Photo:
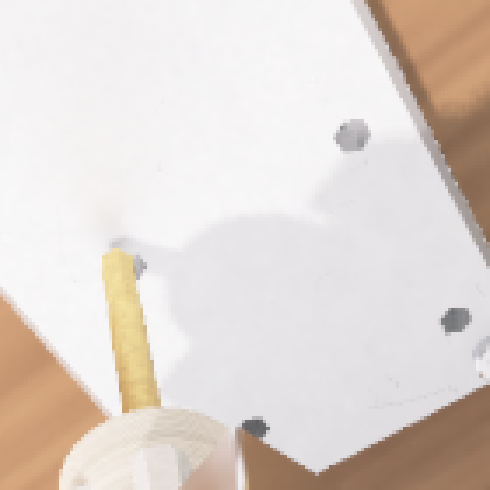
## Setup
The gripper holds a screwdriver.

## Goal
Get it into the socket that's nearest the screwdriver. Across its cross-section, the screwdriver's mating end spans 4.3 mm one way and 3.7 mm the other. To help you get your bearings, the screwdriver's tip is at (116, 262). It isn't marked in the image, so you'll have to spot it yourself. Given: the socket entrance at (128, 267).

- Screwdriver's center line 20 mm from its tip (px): (134, 363)
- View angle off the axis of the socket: 34°
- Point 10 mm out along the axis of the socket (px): (137, 315)
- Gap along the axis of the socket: 3.2 mm
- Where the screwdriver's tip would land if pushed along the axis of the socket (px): (113, 247)
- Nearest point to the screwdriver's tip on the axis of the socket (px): (131, 282)

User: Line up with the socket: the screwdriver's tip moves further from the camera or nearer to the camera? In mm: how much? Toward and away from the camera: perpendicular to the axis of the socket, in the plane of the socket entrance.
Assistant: 3.3 mm further

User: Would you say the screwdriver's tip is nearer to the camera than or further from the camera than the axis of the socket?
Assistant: Nearer

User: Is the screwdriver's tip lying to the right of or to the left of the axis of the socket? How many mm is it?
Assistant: 1.4 mm left

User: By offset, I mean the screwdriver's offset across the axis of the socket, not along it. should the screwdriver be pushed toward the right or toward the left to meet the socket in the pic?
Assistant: toward the right

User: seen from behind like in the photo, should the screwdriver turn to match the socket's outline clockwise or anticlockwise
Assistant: clockwise

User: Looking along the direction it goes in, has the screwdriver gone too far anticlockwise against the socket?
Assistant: Yes
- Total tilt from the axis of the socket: 0°
